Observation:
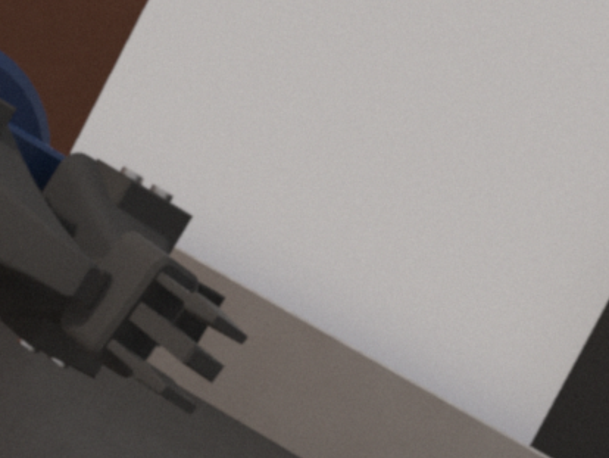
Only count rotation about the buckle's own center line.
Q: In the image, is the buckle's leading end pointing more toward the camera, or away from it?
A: Toward
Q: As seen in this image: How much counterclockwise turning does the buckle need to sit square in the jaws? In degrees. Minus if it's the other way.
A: 5
